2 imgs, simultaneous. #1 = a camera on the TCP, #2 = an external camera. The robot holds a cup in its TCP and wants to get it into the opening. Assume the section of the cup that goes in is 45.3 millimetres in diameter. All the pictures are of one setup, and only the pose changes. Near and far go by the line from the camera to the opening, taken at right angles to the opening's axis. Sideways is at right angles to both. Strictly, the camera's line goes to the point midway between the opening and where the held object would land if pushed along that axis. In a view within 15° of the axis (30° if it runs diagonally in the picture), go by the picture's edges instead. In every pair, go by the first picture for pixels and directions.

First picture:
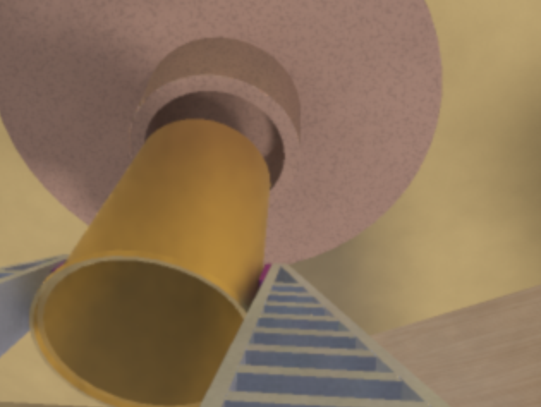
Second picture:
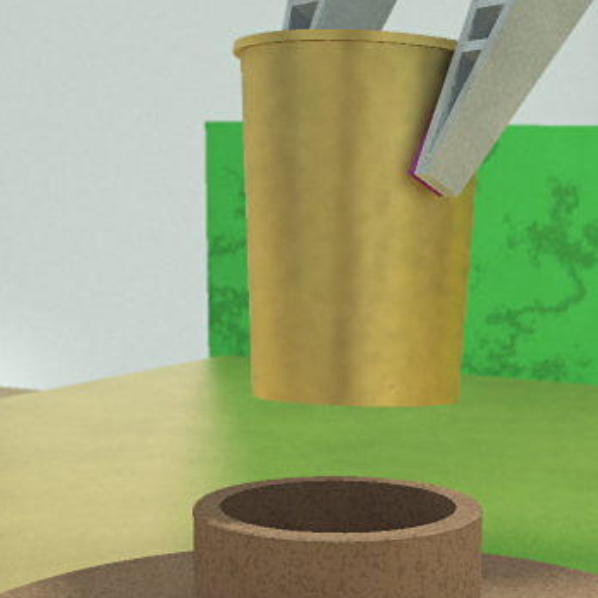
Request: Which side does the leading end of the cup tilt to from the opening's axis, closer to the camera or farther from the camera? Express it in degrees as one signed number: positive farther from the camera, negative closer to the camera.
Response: +2

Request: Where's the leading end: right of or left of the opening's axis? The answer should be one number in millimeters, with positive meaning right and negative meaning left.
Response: -2.1

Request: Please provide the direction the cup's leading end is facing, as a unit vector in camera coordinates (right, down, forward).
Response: [0.07, -0.58, 0.81]

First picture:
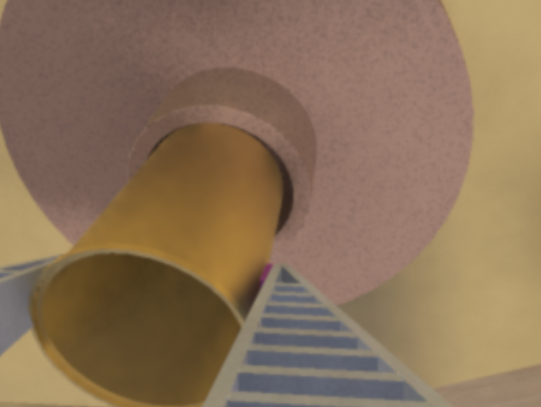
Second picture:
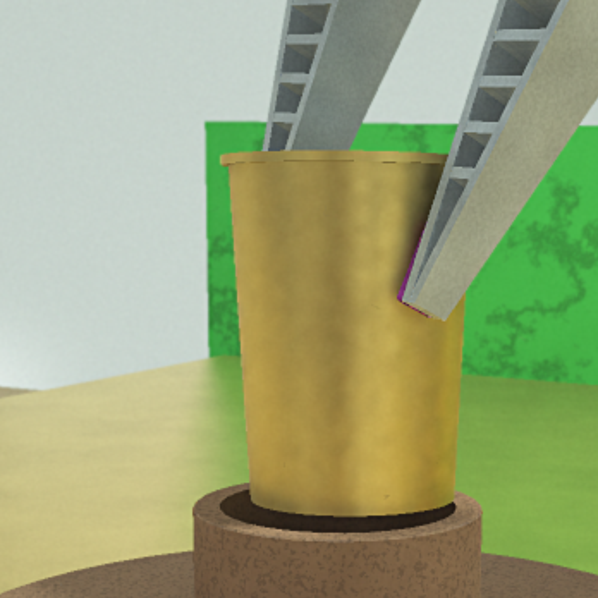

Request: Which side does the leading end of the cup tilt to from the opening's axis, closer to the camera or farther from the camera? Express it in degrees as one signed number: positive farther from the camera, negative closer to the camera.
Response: 0

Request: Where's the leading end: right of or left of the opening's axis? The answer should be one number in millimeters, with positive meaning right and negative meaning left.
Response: -1.3

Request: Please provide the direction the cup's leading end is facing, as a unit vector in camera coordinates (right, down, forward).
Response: [0.14, -0.55, 0.82]

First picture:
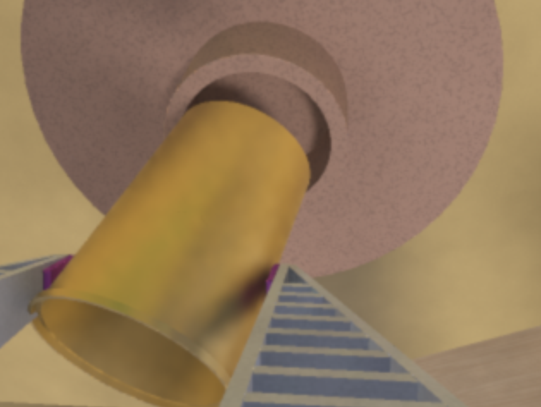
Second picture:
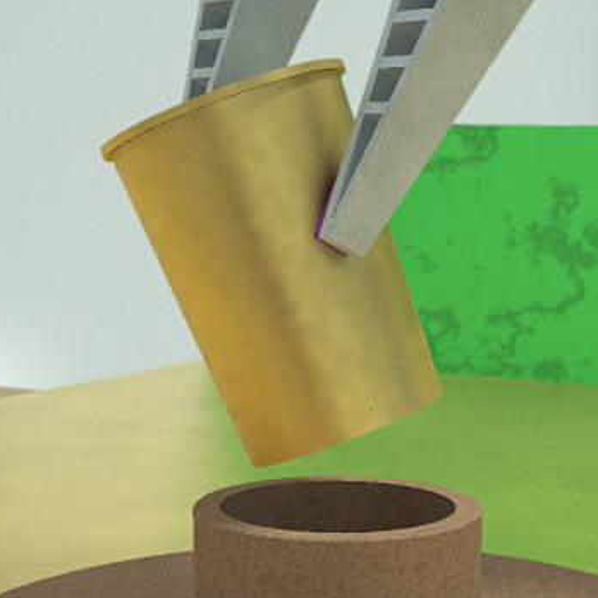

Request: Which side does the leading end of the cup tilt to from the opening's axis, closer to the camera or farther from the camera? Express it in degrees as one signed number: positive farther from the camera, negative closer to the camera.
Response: -19

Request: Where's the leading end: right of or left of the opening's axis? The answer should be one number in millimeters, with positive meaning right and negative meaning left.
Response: -3.0

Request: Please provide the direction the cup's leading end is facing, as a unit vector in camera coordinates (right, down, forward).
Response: [0.33, -0.74, 0.59]

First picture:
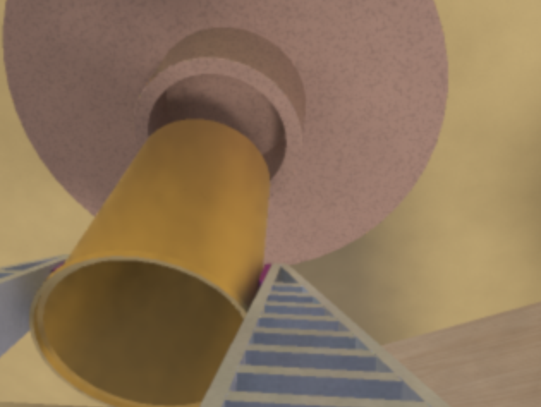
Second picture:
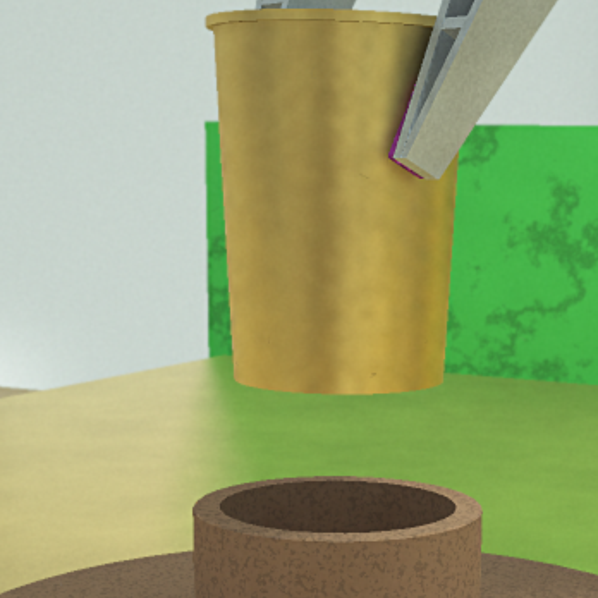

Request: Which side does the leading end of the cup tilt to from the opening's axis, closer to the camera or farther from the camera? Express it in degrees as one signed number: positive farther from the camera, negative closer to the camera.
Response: 0

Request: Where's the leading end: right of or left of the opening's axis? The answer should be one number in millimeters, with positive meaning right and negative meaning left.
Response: 0.0

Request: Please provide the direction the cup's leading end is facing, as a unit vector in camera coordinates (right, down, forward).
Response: [0.07, -0.58, 0.81]

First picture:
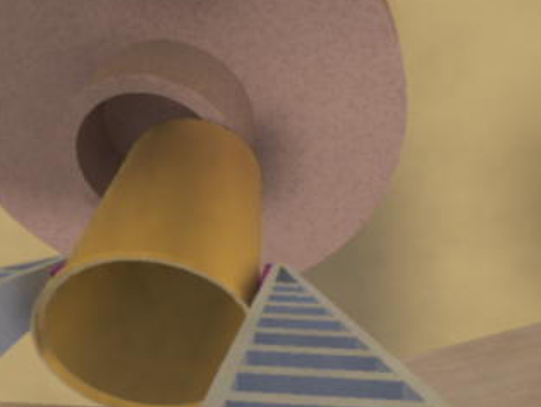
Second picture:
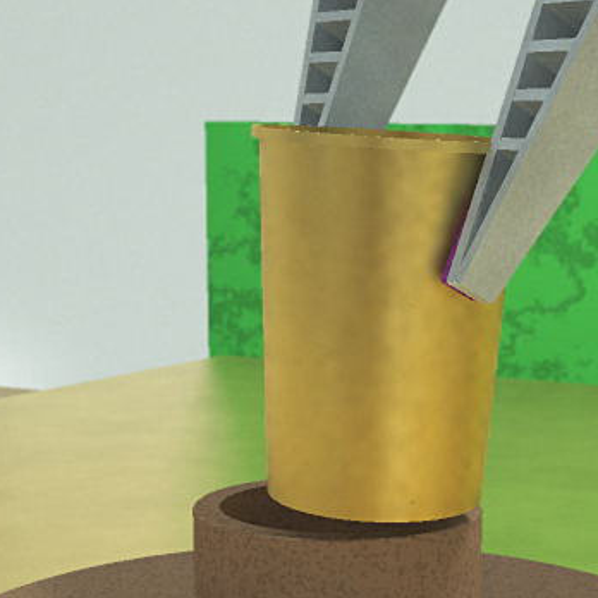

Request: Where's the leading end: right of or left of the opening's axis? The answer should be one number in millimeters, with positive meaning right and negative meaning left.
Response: +15.3

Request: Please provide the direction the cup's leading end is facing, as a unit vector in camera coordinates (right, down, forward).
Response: [0.02, -0.58, 0.81]

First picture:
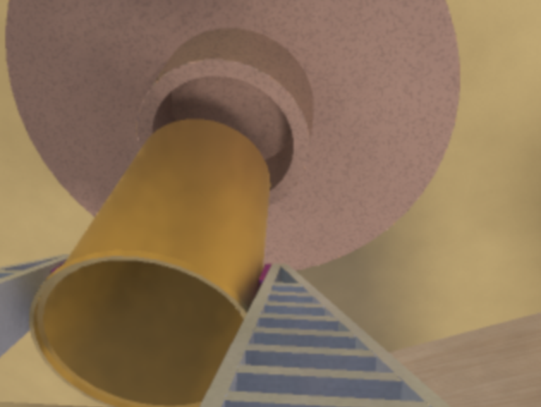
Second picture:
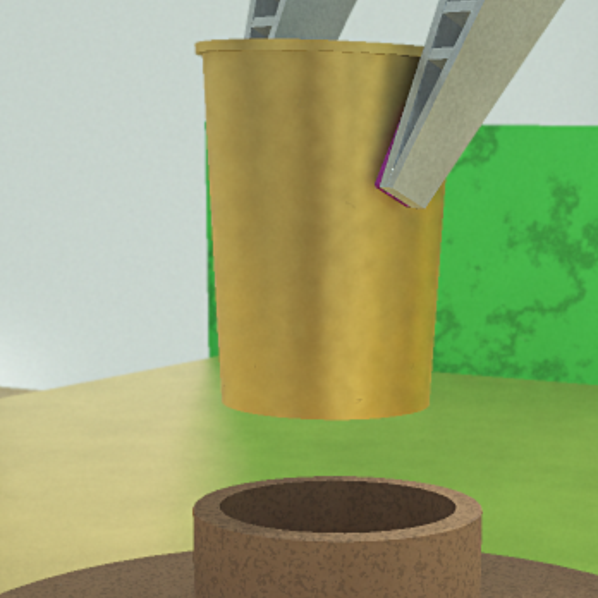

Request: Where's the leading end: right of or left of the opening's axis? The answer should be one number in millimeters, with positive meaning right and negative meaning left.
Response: -2.1

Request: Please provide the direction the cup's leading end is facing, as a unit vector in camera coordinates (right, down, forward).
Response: [0.07, -0.58, 0.81]
